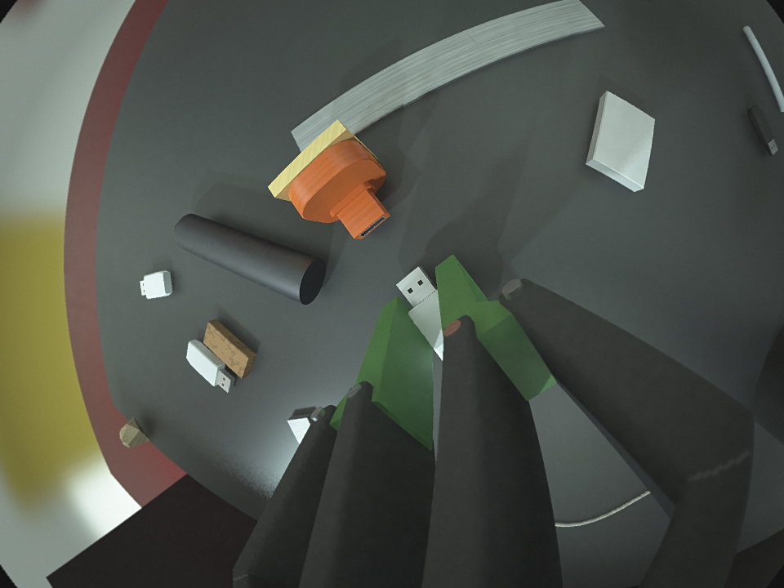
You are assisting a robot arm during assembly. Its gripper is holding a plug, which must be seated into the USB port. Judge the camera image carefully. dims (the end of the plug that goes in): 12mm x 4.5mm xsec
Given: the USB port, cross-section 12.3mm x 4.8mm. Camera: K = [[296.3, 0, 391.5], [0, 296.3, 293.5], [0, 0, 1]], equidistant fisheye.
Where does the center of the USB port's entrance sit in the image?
(372, 226)
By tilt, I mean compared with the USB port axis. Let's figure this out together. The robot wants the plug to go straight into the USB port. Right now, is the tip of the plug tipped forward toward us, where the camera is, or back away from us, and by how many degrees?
Back away from us, 4 degrees.
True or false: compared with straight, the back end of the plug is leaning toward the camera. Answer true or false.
true
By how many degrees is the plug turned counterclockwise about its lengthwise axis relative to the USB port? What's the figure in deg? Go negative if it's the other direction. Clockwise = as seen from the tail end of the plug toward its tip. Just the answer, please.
+3
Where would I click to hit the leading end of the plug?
(408, 275)
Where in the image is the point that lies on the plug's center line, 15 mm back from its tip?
(430, 304)
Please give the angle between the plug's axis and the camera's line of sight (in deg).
83°
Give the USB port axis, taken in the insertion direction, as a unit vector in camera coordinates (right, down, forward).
[-0.59, -0.81, 0.03]
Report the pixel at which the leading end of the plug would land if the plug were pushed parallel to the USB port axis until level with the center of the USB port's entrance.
(371, 226)
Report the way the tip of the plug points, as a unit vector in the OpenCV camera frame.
[-0.60, -0.79, 0.11]
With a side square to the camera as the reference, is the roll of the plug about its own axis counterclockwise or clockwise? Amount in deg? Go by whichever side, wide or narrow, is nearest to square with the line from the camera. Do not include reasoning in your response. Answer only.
counterclockwise, 14°
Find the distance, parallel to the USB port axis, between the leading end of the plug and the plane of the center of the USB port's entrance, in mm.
25.6 mm
